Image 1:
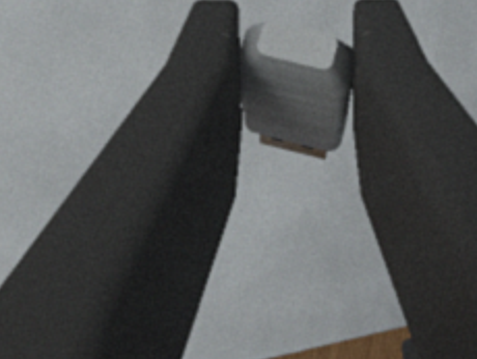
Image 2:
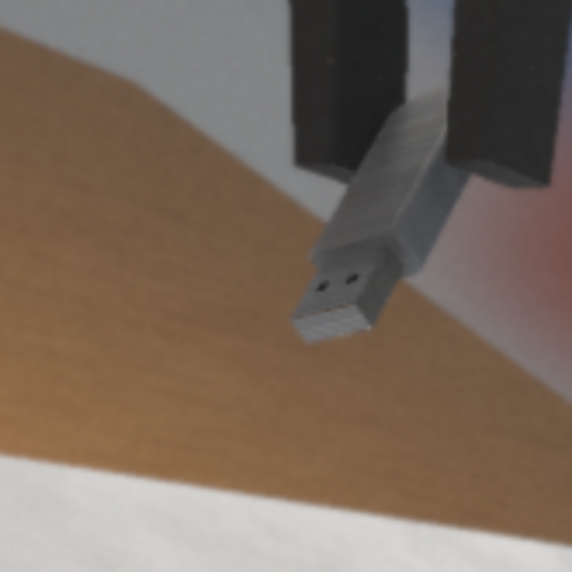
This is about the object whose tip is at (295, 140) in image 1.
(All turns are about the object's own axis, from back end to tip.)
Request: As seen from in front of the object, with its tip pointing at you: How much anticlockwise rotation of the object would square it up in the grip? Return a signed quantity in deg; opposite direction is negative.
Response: -15
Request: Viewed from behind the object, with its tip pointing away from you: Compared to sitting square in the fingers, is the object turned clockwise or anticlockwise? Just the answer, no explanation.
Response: Clockwise
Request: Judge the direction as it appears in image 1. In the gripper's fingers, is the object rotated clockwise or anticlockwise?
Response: Clockwise
